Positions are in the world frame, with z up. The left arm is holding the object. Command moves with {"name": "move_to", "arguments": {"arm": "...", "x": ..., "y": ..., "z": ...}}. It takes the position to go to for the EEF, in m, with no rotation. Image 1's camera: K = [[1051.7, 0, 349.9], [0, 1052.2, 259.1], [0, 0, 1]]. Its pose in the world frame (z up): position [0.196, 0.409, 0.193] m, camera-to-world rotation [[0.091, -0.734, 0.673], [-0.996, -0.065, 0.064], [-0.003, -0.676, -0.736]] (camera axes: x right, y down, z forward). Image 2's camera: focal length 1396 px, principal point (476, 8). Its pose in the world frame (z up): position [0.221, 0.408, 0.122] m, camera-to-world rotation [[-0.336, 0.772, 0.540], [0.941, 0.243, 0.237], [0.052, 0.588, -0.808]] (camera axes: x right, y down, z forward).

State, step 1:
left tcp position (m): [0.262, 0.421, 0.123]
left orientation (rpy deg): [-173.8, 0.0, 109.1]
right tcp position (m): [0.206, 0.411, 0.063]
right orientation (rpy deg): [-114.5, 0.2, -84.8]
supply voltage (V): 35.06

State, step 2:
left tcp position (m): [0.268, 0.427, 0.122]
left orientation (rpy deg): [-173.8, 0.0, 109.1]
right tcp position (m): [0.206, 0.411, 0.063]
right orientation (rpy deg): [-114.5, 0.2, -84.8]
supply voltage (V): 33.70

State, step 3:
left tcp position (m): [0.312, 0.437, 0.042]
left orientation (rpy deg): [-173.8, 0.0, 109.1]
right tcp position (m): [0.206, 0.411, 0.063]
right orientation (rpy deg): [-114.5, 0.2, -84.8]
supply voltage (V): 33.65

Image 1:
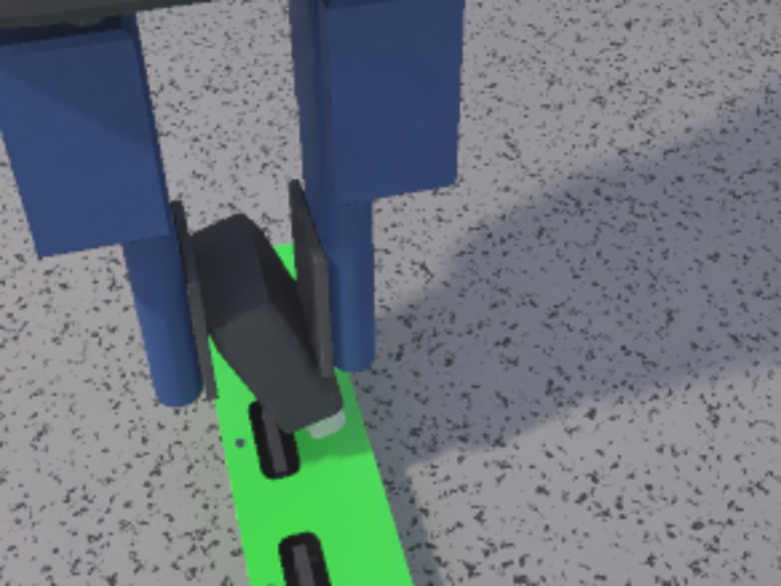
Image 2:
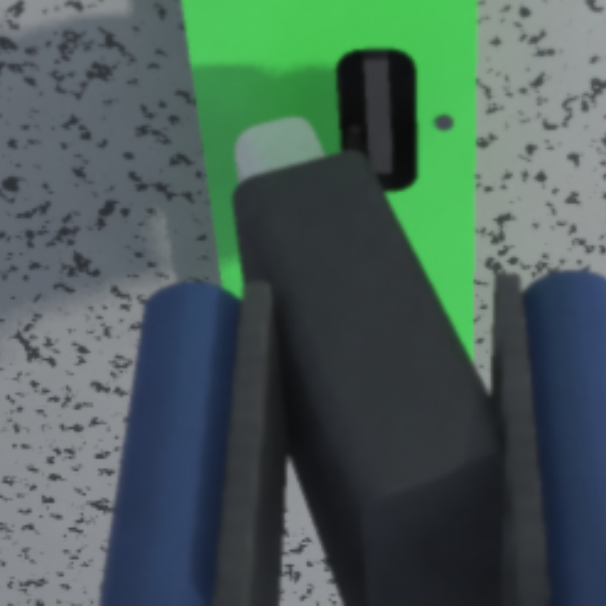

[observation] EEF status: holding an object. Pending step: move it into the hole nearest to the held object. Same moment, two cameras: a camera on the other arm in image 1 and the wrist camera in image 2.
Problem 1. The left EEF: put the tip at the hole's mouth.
{"name": "move_to", "arguments": {"arm": "left", "x": 0.306, "y": 0.446, "z": 0.035}}
